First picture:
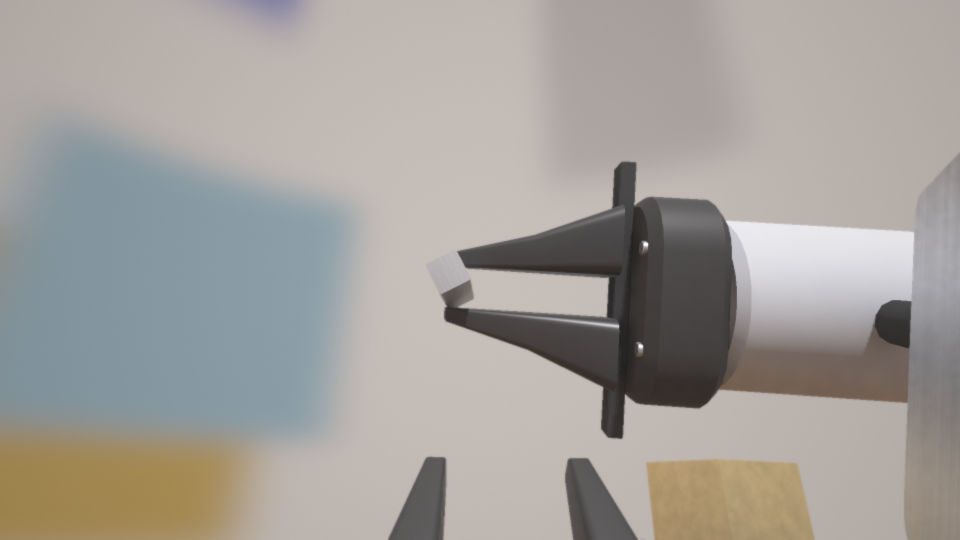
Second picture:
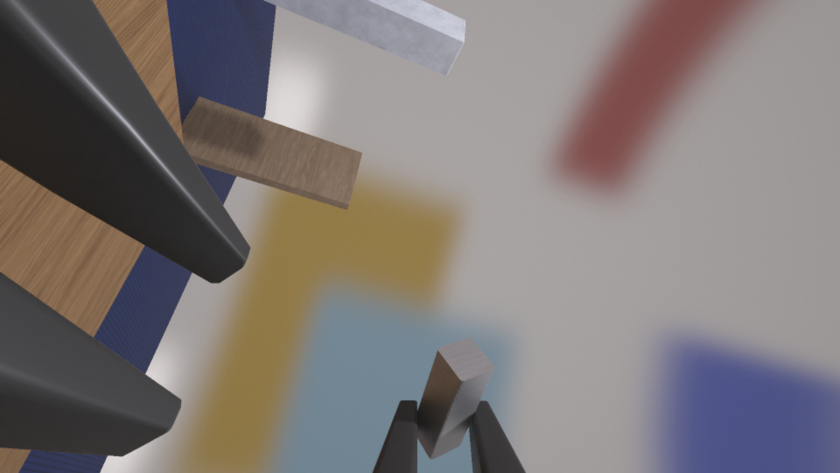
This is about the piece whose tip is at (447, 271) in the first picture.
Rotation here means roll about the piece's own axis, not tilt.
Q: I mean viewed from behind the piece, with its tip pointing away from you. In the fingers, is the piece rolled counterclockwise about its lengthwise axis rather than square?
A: no
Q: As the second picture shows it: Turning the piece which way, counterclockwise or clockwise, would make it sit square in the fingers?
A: clockwise
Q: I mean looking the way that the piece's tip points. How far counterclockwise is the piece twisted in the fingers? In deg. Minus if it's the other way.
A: -31
